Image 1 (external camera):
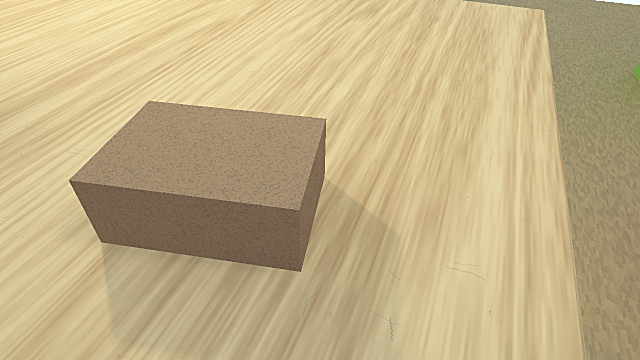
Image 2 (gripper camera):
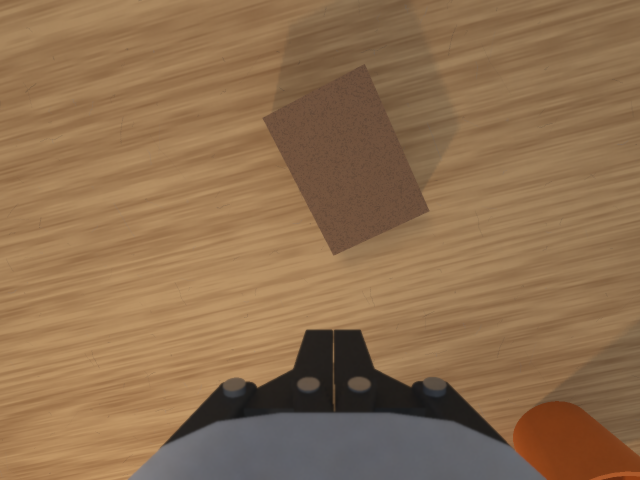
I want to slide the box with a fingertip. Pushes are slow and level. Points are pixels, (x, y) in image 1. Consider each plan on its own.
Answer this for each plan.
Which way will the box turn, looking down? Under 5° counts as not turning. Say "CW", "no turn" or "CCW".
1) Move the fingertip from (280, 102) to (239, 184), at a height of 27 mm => CW
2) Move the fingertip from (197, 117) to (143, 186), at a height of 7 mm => CCW
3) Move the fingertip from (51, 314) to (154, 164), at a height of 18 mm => CW
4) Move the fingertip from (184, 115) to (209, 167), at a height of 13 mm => CCW
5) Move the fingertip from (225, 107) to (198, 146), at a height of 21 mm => CCW
